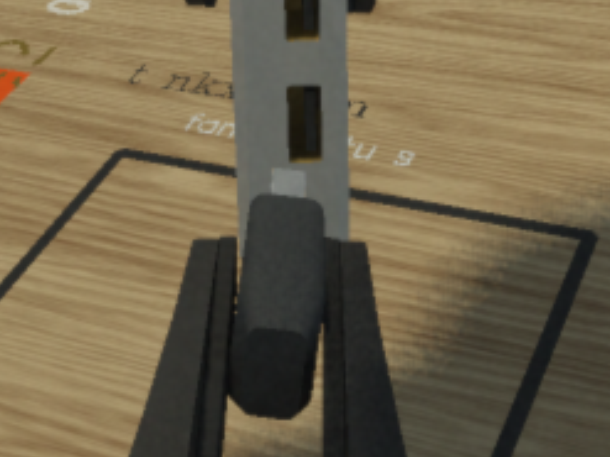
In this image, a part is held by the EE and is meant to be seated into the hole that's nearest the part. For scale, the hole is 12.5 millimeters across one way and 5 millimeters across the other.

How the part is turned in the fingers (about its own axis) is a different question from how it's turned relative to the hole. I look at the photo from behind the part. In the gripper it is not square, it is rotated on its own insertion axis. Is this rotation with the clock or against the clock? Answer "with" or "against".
with
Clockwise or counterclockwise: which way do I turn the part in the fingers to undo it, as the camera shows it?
counterclockwise
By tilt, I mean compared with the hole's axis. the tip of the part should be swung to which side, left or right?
left
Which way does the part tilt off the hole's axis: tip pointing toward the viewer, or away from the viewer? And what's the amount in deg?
Away, 8.3°
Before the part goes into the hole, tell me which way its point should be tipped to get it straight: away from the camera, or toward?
Toward
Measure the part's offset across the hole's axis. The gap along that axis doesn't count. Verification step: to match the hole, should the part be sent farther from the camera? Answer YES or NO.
NO
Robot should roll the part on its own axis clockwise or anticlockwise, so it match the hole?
anticlockwise
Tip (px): (284, 212)
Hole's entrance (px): (304, 124)
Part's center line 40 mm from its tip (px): (273, 363)
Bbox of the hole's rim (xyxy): [286, 84, 322, 163]
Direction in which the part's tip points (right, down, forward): [0.04, -0.16, 0.99]
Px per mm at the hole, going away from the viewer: 6.2
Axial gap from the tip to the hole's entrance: 22.5 mm
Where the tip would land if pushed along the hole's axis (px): (281, 132)
